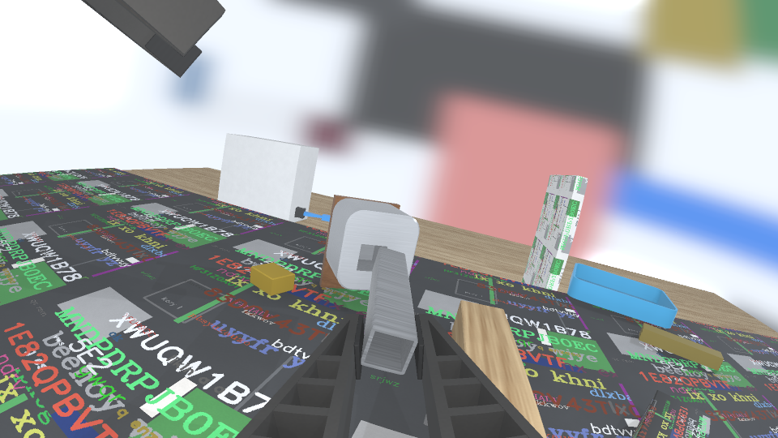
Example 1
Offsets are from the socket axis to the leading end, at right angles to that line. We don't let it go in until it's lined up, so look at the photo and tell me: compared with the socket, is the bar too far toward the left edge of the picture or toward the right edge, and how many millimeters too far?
Toward the right edge, 7 mm
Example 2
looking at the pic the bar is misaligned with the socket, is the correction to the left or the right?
to the left
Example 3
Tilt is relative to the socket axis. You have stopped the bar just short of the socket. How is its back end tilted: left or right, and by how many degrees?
Left, 20°
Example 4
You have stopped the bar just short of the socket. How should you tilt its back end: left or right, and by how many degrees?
Right, 20°
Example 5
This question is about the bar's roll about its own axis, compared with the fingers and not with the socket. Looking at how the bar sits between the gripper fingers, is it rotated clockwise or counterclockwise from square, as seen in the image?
Clockwise
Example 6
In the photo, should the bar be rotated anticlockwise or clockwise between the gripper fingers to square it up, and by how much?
It should be rotated 17° anticlockwise between the fingers.
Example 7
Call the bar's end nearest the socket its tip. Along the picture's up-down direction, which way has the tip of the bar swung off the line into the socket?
Downward
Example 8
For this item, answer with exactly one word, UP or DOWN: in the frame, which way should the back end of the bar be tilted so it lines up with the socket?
DOWN
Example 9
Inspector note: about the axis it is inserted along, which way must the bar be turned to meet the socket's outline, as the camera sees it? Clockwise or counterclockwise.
counterclockwise
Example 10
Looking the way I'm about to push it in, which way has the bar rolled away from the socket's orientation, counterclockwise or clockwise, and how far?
Clockwise, 6°.
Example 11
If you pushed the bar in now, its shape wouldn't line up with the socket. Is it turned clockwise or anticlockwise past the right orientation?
It's turned clockwise past it.
